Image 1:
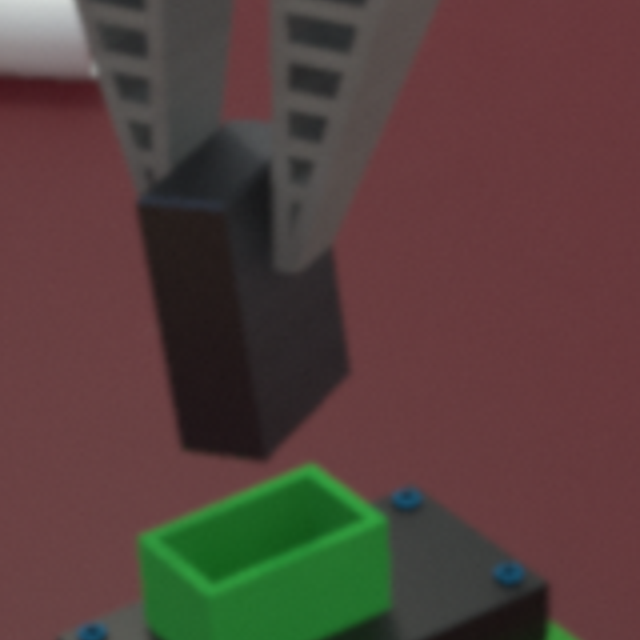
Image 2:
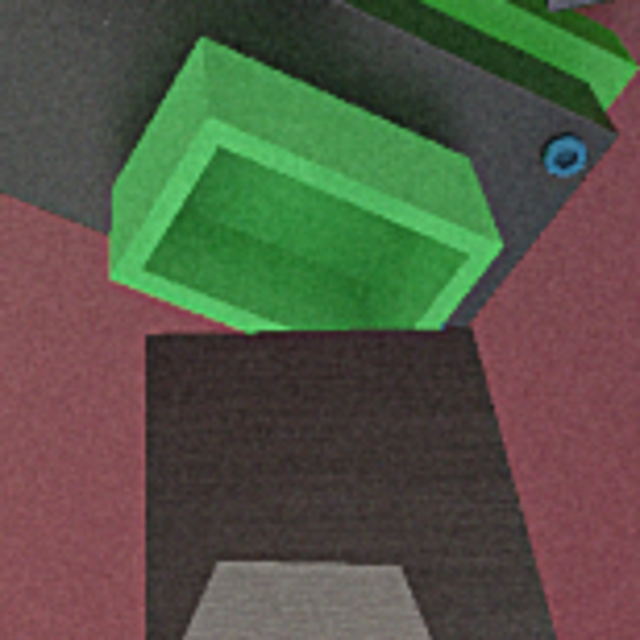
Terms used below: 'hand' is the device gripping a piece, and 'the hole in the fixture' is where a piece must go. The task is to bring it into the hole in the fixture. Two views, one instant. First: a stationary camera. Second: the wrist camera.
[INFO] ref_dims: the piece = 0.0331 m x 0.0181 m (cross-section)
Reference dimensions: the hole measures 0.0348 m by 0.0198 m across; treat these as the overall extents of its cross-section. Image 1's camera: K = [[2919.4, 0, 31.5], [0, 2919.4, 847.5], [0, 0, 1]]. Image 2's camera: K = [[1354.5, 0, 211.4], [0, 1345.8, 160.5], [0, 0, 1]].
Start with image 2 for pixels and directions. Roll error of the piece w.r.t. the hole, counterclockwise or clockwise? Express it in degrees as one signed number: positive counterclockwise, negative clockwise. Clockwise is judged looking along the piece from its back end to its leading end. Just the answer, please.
28
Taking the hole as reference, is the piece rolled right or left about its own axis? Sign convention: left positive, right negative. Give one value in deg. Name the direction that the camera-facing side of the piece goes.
28
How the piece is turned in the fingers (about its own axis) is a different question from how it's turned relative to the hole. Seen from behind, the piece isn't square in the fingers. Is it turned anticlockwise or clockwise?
clockwise
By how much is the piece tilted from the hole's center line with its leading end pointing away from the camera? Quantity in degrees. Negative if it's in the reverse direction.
-6
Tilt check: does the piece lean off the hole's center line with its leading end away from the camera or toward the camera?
toward
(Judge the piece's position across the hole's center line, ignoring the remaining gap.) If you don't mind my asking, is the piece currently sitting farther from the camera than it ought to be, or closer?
closer
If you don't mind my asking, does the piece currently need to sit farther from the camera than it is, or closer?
farther
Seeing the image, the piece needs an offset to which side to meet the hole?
The right
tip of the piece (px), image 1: (267, 415)
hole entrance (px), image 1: (261, 528)
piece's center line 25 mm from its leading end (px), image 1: (247, 294)
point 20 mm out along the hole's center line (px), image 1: (255, 438)
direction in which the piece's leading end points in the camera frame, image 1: [0.19, 0.79, 0.58]
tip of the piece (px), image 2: (304, 384)
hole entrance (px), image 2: (306, 262)
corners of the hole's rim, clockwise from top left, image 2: (218, 145), (470, 254), (384, 366), (141, 269)
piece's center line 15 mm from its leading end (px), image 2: (318, 499)
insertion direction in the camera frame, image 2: [-0.04, -0.53, 0.85]
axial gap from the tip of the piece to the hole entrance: 24 mm
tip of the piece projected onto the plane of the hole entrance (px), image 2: (283, 253)
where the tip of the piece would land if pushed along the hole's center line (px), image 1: (274, 522)
